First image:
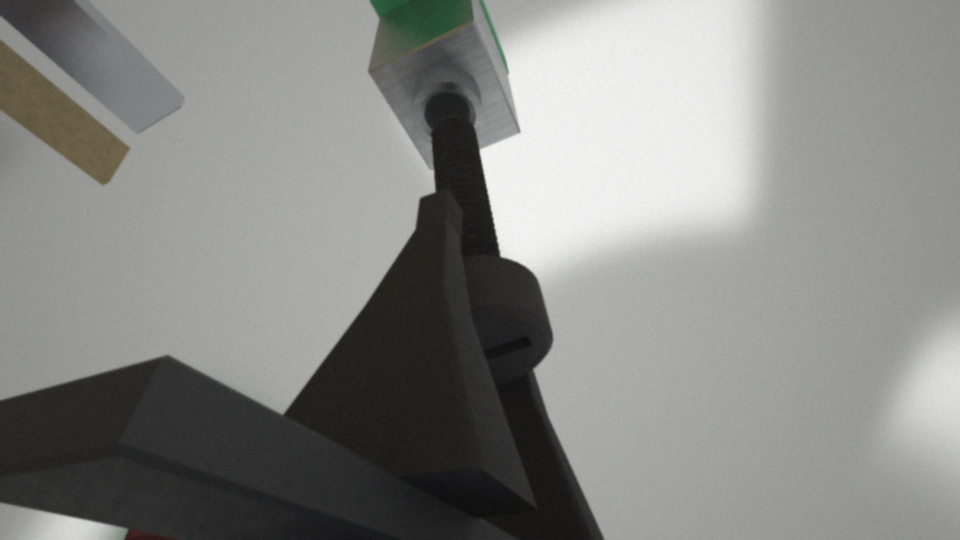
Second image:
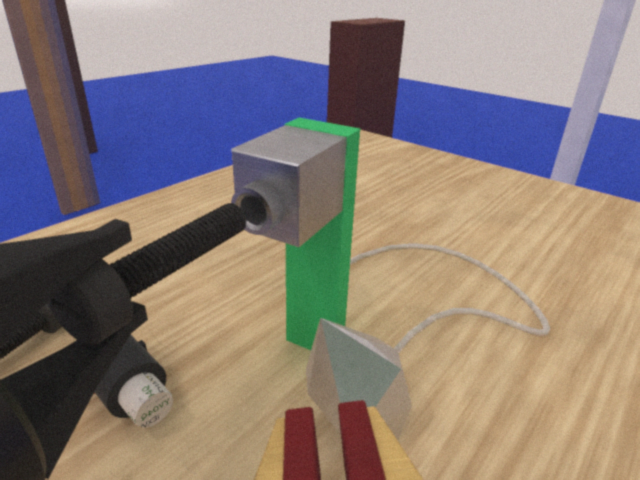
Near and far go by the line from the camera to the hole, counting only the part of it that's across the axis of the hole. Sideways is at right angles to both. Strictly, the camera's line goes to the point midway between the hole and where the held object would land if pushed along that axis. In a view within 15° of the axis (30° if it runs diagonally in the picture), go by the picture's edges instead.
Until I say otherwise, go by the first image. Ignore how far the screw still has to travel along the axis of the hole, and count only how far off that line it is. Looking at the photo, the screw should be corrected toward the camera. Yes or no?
Yes

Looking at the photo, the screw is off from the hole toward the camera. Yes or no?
No

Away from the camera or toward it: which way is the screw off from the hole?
away

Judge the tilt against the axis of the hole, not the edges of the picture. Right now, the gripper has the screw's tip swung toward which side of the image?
Left

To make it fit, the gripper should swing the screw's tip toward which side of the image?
Right

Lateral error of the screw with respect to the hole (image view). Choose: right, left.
Right

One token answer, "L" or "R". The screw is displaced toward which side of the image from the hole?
R

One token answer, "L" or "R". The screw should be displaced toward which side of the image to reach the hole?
L
